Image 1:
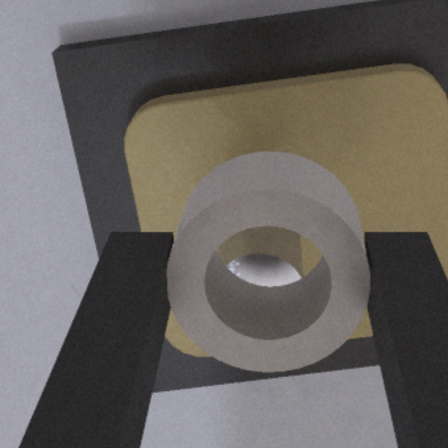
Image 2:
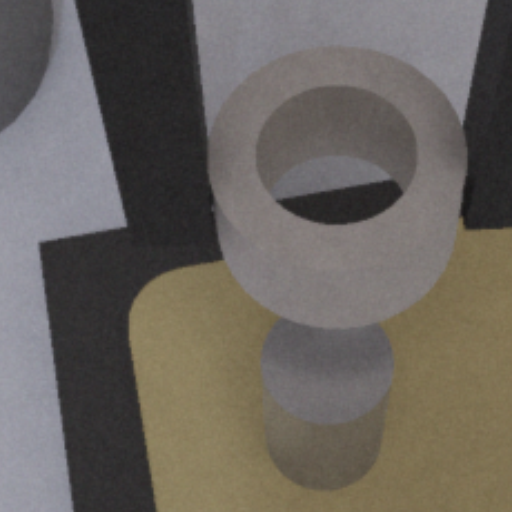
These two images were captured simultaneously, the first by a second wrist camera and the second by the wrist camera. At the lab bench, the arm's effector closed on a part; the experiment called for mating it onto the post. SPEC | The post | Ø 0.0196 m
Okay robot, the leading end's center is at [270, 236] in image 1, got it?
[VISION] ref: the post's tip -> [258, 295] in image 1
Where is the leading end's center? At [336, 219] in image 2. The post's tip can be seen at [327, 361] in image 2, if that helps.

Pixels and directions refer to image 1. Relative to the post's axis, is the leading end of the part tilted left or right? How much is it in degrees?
Right, 1°

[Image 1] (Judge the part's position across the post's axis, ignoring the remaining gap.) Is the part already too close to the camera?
Yes

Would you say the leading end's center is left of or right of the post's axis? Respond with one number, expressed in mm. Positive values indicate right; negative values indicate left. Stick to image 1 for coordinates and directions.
2.2

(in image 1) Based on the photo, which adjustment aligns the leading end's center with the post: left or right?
Left
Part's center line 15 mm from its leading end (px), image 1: [268, 272]
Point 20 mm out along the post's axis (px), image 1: [257, 348]
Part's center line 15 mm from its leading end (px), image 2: [336, 168]
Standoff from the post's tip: 9.6 mm
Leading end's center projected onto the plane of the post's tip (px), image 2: [334, 249]
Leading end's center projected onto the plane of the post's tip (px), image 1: [270, 215]

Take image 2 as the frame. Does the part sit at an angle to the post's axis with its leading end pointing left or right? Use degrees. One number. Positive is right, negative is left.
1

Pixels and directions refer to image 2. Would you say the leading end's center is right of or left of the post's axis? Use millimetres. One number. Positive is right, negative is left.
0.3

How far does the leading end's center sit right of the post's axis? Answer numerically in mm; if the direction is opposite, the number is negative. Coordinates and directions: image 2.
0.3
